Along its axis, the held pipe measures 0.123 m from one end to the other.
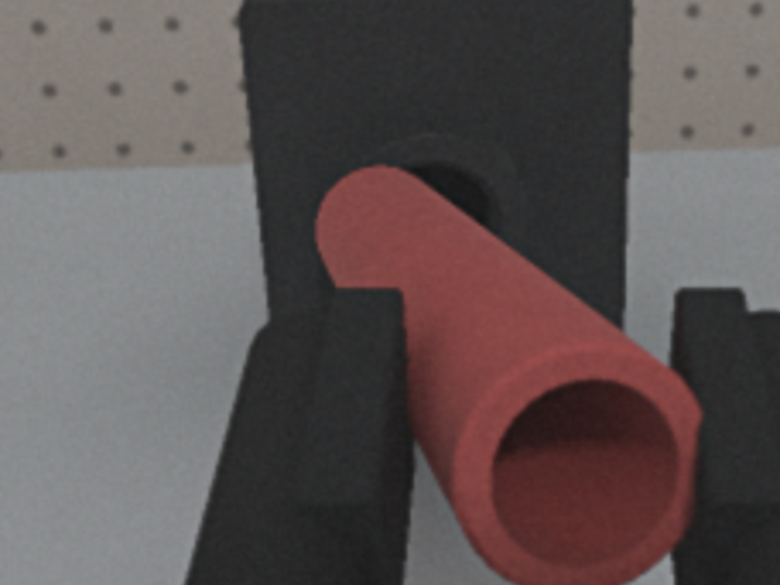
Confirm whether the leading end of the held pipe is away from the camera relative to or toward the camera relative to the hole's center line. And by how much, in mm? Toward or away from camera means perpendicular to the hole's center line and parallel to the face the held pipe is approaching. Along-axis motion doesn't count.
Toward, 7 mm
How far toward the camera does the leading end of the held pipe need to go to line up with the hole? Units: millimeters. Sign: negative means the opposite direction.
-7
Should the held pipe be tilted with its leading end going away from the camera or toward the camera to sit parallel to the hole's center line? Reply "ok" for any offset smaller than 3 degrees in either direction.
Toward
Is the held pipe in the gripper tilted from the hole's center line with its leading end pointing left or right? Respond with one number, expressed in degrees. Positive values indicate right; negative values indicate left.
-8
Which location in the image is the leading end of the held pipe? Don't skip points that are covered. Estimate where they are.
(379, 229)
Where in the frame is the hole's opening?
(432, 226)
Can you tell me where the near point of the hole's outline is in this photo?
(430, 169)
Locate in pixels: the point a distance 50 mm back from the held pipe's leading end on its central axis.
(429, 288)
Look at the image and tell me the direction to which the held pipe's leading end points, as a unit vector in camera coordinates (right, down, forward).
[-0.25, -0.16, 0.96]
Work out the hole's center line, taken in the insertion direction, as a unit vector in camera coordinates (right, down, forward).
[-0.11, -0.41, 0.91]
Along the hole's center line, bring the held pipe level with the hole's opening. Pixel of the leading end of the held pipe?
(379, 193)
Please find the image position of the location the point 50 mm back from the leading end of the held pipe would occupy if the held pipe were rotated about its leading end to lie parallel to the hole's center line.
(381, 376)
